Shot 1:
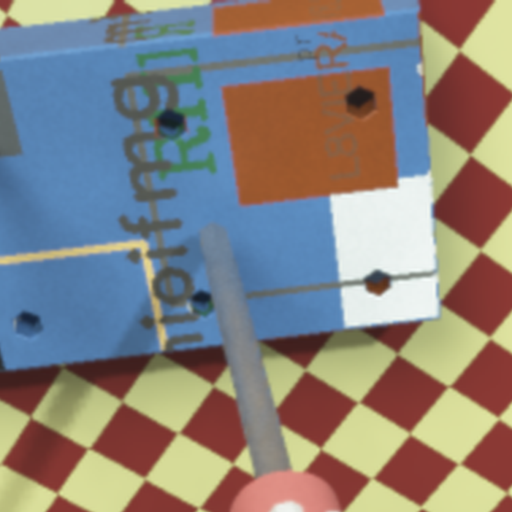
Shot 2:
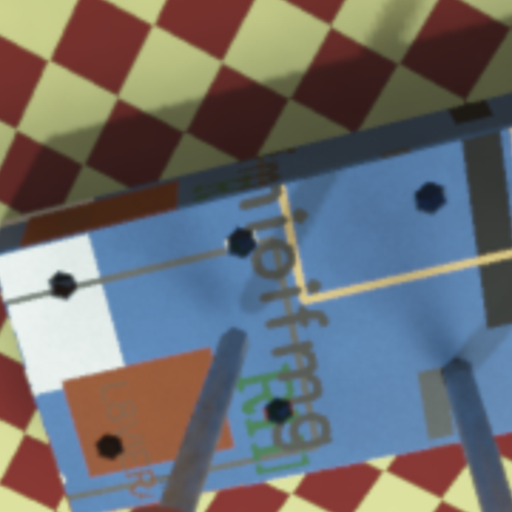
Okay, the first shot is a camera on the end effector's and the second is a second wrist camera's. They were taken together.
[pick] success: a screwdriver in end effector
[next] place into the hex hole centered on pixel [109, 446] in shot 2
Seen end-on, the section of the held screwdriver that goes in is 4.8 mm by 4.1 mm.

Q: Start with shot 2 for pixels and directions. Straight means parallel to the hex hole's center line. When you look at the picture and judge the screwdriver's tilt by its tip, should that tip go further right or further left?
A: The tip should go further left.
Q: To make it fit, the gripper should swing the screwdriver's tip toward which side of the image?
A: Left
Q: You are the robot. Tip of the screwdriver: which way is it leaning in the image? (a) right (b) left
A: a
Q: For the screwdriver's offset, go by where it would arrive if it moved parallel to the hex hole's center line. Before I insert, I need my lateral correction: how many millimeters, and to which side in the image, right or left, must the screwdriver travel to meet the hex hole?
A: 19 mm, left
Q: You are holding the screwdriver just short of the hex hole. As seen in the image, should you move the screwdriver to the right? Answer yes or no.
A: No
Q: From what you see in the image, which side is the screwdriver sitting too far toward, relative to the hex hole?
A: The right
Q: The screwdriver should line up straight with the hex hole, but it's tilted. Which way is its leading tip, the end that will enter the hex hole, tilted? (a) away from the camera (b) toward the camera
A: a
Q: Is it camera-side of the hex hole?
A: Yes.
